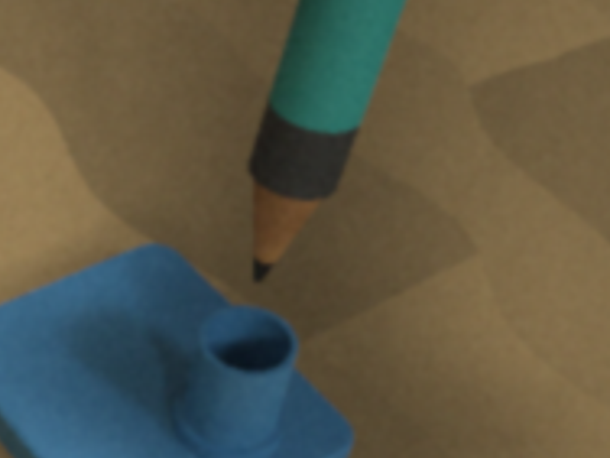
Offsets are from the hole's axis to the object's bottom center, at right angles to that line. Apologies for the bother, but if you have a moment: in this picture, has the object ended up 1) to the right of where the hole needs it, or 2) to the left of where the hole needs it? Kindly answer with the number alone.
2
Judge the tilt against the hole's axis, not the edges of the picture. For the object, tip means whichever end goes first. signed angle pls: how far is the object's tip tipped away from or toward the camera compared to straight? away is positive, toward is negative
-8°
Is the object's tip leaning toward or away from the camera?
It's leaning toward the camera.
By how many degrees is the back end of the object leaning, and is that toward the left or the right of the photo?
4°, toward the right.
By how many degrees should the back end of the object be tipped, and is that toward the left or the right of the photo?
4°, toward the left.
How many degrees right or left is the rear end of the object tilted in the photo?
4° right.
